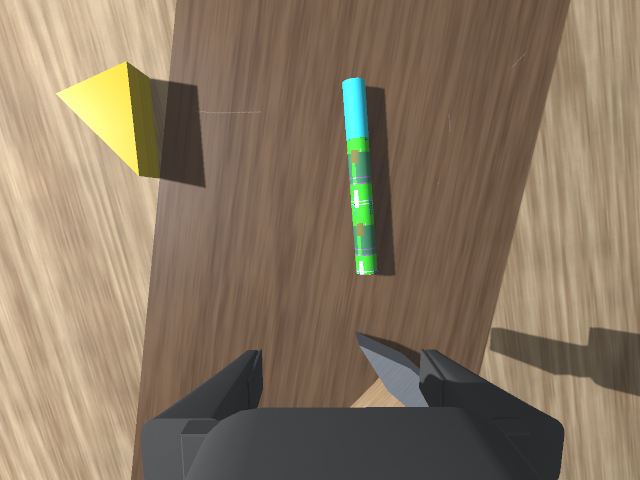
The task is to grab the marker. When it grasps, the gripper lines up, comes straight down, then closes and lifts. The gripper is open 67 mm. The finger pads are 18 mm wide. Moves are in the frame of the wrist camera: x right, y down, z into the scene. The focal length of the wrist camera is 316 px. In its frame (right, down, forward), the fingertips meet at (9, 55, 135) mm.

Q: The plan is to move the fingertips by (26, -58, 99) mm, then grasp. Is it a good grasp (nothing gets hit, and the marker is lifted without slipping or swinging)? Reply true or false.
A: false

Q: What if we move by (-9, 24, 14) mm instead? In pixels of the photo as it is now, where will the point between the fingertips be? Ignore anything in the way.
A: (319, 408)

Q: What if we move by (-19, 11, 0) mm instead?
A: (297, 393)

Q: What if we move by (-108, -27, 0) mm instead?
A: (89, 306)

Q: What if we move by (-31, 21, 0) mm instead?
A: (268, 417)
